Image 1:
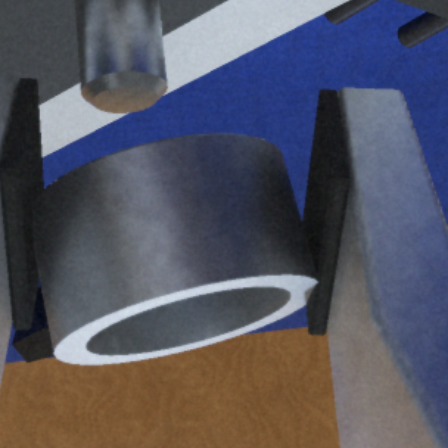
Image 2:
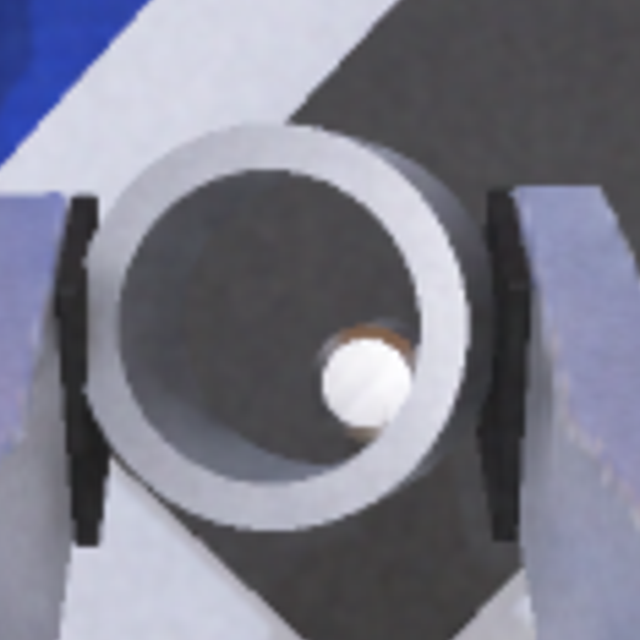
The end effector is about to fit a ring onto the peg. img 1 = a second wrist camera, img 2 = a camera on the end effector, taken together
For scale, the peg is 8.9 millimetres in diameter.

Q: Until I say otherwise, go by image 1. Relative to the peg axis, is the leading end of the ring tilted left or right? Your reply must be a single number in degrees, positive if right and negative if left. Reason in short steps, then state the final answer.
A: Leading end at (157, 188)
10 mm back along its center line: (179, 279)
If it were straight, that would be at (166, 282)
The difference has a component of 13.2 px right
At about 10.02 px/mm, that's 13.2 / 10.02 = 1.3 mm
Its rear end leans asin(1.3 / 10) = 7° that way, so its leading end points left
So: -7
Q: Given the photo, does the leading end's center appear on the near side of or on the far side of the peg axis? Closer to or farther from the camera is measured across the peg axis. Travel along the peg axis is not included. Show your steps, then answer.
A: Leading end at (157, 188), peg at (125, 100)
Gap along the axis ≈ 8.0 mm
Pushed straight on, it lands at (151, 117)
Its miss has a component of 19.4 px to the far side
Scale that way ≈ 3.85 px/mm
Offset = 19.4 / 3.85 = 5.0 mm
So: far side
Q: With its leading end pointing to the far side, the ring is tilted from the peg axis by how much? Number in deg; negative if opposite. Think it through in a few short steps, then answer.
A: Leading end at (157, 188)
10 mm back along its center line: (179, 279)
If it were straight, that would be at (166, 282)
The difference has a component of 0.0 px to the far side
At about 2.58 px/mm, that's 0.0 / 2.58 = 0.0 mm
Its rear end leans asin(0.0 / 10) = 0° that way
So: 0
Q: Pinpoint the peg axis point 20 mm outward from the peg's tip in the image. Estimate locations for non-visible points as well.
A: (141, 291)
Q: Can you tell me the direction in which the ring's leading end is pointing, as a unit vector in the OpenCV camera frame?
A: [-0.26, -0.89, 0.37]
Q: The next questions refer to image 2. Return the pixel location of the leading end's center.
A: (319, 321)
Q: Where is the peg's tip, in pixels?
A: (366, 383)
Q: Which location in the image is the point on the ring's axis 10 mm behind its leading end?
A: (283, 325)
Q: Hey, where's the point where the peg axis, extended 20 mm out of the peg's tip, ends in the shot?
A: (338, 400)
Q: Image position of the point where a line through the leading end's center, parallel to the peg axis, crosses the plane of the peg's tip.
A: (331, 318)
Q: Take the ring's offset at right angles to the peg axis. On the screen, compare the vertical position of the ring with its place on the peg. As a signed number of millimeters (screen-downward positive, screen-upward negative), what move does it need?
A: +5.0 mm
